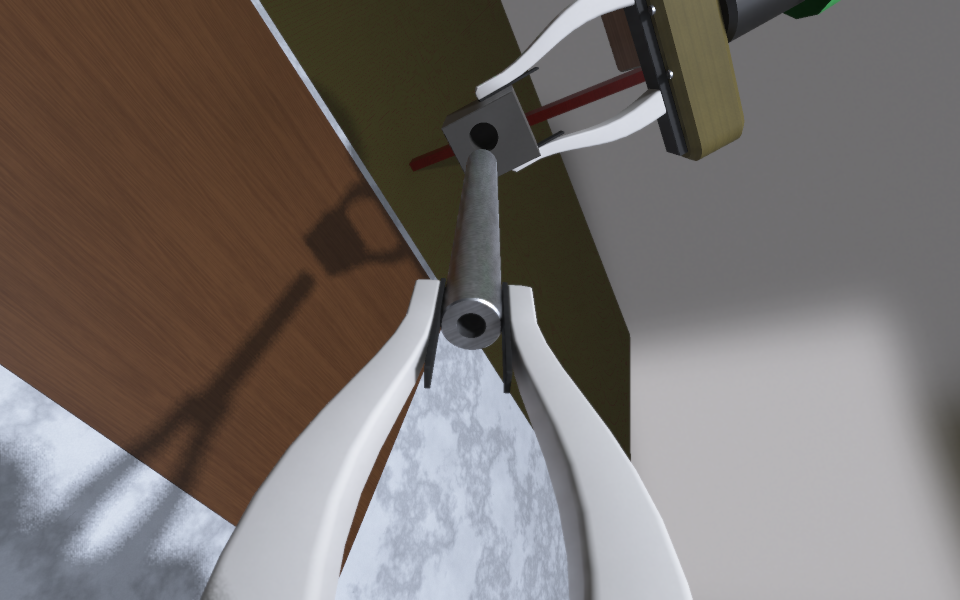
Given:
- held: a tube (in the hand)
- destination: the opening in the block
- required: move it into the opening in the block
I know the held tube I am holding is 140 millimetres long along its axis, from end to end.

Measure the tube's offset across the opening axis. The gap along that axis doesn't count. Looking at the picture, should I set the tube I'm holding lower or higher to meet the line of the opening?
higher
